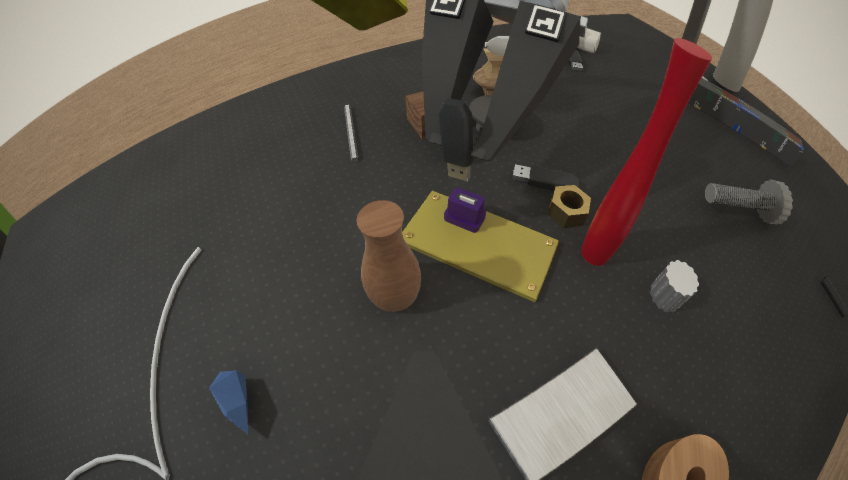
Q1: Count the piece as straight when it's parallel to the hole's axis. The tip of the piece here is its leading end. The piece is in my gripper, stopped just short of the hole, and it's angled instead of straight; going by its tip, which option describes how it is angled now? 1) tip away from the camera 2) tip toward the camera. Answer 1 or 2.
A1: 2
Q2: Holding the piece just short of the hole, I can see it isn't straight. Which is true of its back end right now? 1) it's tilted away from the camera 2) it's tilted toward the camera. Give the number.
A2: 1
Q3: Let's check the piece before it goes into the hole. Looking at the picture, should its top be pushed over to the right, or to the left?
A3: Right
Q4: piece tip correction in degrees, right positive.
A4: -5
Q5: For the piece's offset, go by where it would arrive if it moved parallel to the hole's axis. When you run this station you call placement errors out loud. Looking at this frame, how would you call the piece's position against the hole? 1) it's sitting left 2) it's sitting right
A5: 1
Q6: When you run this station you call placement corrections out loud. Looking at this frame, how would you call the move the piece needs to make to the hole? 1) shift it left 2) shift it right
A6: 2
